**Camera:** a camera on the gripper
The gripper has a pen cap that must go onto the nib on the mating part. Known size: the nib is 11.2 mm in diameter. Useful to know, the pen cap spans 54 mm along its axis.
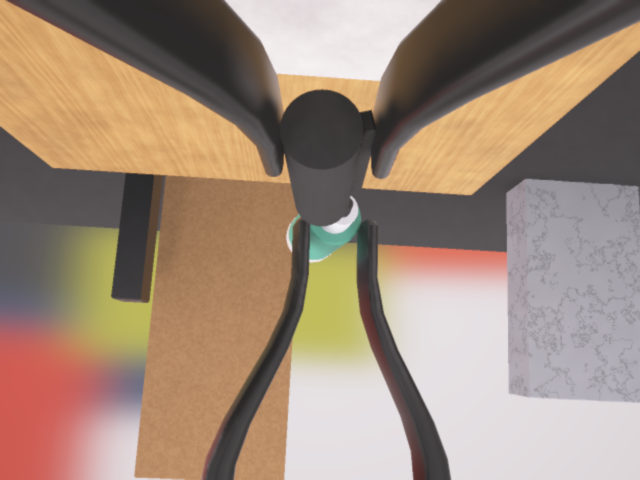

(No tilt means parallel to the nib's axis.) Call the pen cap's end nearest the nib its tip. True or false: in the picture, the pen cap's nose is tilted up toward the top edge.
True
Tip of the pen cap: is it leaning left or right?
Right.
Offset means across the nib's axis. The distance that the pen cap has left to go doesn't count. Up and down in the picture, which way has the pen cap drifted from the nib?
Down
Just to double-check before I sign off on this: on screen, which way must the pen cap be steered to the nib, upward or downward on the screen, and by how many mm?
Upward, 2.7 mm
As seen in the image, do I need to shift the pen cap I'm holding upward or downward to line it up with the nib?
upward
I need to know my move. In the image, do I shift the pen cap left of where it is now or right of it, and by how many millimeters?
Right of it, 10.4 mm
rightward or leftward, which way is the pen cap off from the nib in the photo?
leftward
